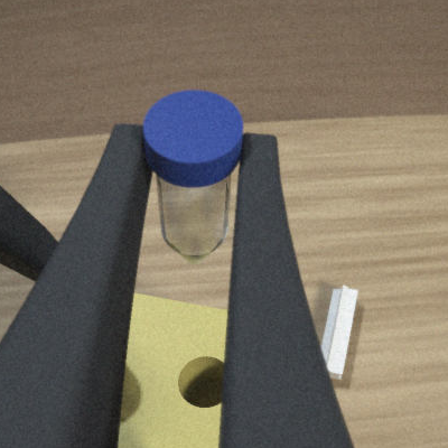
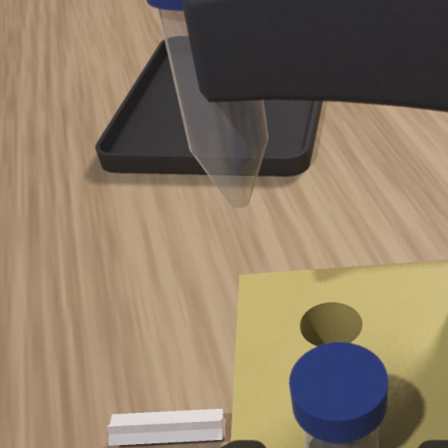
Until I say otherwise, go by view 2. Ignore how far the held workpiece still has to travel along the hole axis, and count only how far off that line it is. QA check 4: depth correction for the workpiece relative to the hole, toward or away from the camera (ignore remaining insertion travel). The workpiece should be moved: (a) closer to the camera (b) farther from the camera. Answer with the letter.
b
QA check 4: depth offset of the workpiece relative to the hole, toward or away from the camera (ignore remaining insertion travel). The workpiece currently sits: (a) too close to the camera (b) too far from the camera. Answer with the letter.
a
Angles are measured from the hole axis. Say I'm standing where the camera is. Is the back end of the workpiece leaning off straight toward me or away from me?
Away
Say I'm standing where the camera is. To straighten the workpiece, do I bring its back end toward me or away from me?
Toward
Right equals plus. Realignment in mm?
16.9 mm
